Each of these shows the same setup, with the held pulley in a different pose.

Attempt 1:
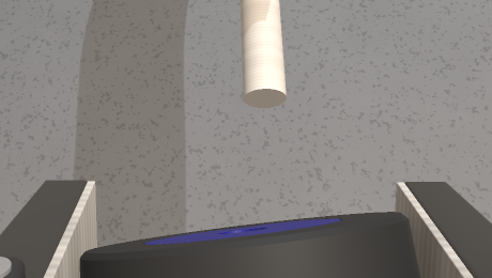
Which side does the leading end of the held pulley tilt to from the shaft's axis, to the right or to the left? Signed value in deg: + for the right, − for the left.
-6
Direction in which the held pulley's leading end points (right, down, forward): [-0.12, -0.95, 0.29]

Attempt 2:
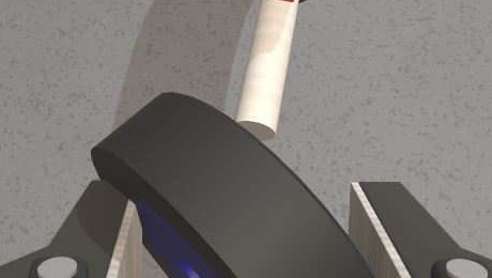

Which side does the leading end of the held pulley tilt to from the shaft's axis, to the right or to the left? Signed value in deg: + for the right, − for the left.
34
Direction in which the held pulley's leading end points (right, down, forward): [0.72, -0.56, 0.40]

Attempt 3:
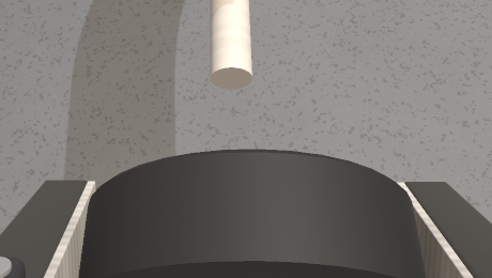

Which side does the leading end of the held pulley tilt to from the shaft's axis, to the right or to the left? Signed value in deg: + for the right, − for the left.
1
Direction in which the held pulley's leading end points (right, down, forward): [0.02, -0.81, 0.59]

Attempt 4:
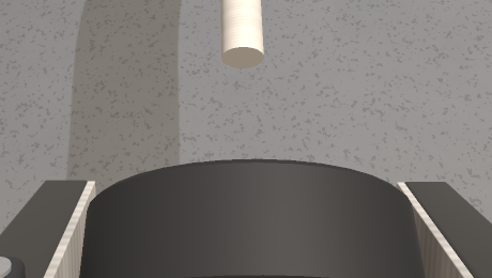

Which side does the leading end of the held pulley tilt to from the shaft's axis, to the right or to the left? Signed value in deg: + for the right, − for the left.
0
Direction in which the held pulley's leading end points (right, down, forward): [0.01, -0.83, 0.55]

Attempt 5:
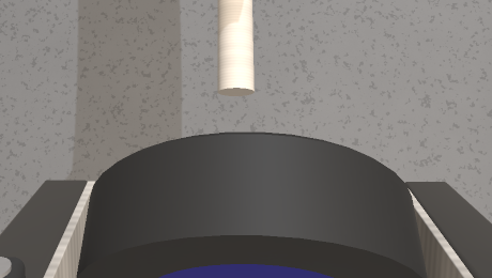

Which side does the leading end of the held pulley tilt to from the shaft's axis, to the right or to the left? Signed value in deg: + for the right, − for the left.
1
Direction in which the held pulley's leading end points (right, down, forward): [0.04, -0.76, 0.65]
